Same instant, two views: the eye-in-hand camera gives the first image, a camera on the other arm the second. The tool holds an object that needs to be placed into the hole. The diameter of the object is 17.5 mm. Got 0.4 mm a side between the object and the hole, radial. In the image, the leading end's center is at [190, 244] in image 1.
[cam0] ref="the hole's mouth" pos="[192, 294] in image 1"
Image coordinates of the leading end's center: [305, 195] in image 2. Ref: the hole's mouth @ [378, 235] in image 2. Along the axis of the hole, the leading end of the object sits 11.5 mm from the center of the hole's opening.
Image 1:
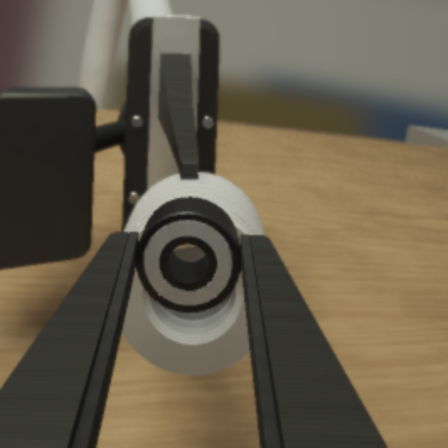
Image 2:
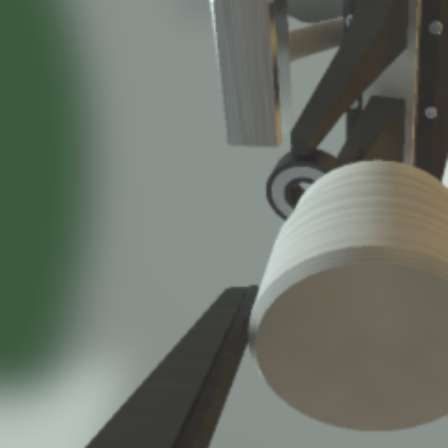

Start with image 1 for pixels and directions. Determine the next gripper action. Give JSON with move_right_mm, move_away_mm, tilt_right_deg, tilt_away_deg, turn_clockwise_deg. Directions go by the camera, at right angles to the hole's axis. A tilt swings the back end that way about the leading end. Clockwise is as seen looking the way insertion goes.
{"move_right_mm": 1.0, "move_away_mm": 16.0, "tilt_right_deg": 1, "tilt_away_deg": -5, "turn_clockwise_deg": 0}
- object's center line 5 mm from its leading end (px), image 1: [188, 261]
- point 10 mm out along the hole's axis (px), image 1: [190, 328]
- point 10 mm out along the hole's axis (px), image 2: [379, 202]
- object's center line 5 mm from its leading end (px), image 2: [311, 181]
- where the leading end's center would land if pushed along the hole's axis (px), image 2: [294, 233]
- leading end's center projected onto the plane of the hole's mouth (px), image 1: [192, 216]

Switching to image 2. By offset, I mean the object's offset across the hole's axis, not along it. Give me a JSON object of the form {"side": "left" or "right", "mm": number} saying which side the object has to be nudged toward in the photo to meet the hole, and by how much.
{"side": "right", "mm": 15.9}

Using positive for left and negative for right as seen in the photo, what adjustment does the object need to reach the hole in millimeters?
-15.9 mm
